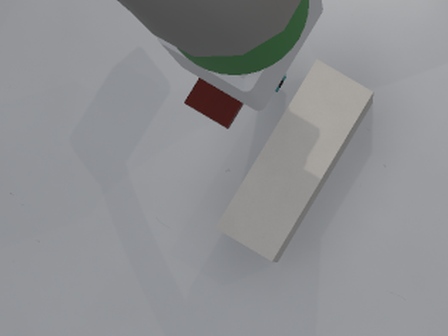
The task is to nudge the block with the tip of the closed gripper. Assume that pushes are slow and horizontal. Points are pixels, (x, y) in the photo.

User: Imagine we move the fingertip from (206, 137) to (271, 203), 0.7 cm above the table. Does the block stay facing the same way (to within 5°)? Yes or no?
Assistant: No
